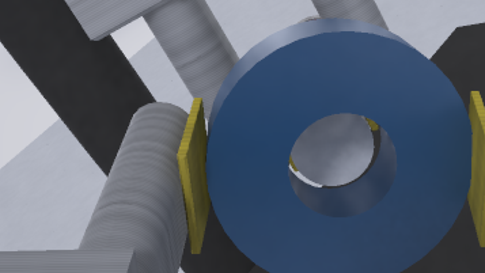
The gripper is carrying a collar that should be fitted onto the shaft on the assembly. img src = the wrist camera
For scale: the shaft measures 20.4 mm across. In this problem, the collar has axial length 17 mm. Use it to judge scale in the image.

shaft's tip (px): [332, 146]
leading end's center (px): [331, 141]
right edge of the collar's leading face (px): [451, 123]
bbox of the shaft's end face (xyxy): [290, 106, 373, 185]
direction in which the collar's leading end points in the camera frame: [-0.14, -0.31, 0.94]
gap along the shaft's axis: 20 mm
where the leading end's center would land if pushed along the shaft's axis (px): [328, 117]
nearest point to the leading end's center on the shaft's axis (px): [335, 173]
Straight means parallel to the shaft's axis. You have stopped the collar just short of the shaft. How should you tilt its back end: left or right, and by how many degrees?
Left, 6°
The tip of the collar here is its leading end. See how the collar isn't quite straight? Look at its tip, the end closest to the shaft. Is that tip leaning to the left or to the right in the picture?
Left
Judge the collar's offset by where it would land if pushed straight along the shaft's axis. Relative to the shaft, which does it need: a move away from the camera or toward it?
away
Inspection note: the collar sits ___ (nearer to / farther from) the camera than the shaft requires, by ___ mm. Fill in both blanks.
Nearer to, 7 mm
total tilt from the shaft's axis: 6°
